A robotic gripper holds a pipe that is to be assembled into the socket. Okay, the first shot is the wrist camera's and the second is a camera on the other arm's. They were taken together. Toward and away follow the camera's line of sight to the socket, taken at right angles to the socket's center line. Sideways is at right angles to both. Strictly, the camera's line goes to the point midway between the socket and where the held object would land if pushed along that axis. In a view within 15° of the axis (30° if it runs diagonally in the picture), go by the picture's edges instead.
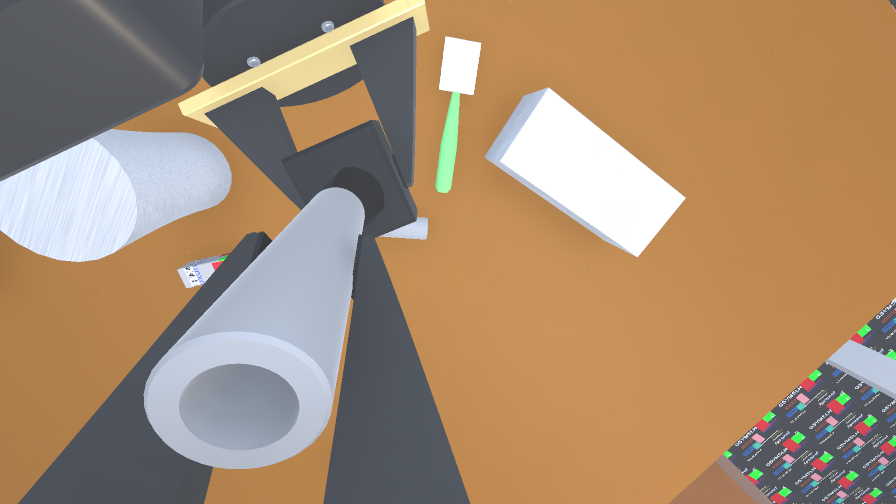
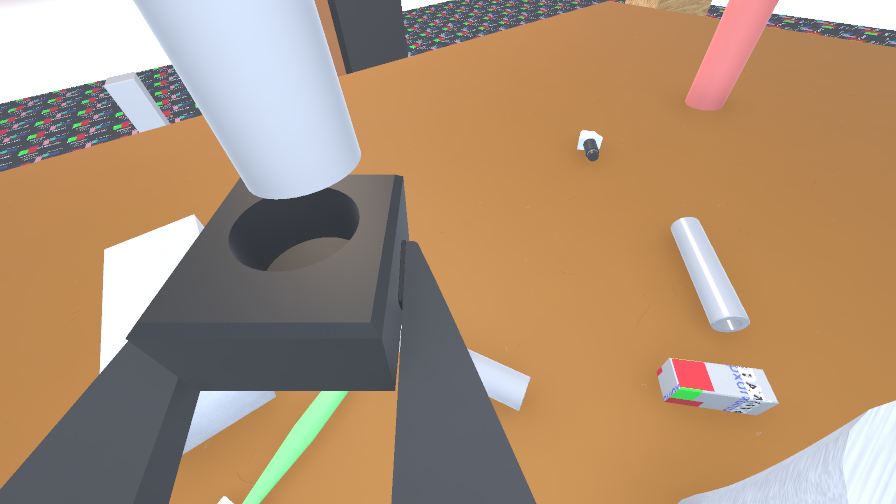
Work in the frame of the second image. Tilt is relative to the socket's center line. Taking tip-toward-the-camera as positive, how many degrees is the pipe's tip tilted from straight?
5 degrees
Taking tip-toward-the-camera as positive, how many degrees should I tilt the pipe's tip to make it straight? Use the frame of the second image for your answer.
-5 degrees
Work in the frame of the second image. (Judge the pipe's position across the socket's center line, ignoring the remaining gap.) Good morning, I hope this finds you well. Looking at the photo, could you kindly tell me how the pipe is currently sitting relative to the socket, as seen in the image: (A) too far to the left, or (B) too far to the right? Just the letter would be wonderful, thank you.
B
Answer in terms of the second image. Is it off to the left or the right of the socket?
right
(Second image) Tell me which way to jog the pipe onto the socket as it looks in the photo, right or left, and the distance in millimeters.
Left, 5.2 millimeters
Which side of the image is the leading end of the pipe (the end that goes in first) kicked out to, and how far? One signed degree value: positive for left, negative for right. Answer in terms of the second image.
-5°
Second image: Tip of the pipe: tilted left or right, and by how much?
Right by 5°
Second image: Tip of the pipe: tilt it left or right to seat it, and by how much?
Left by 5°
